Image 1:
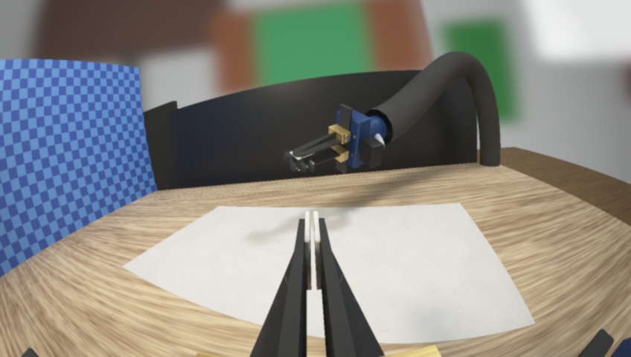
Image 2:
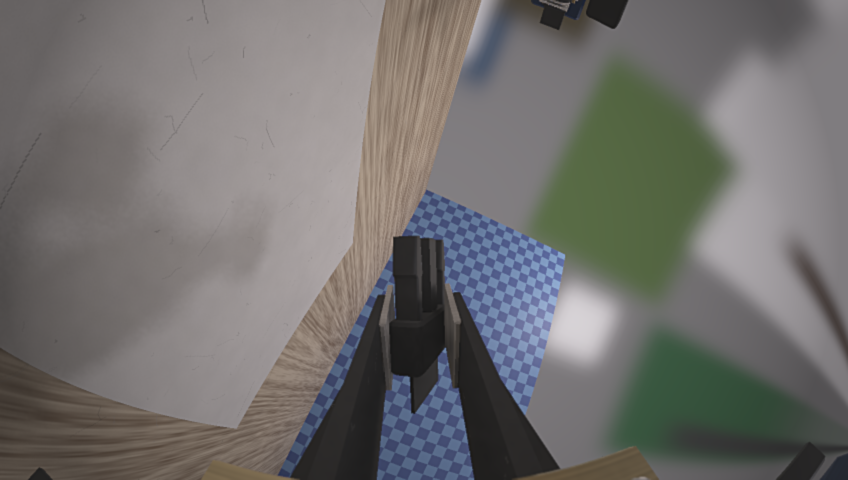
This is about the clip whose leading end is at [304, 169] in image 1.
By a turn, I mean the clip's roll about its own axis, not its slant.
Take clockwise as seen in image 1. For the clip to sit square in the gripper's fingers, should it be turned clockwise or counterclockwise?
Counterclockwise

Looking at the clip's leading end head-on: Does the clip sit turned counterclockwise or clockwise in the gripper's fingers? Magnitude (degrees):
Clockwise, 19°

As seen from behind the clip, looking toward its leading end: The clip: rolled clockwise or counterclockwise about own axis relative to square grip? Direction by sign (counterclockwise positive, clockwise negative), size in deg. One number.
19
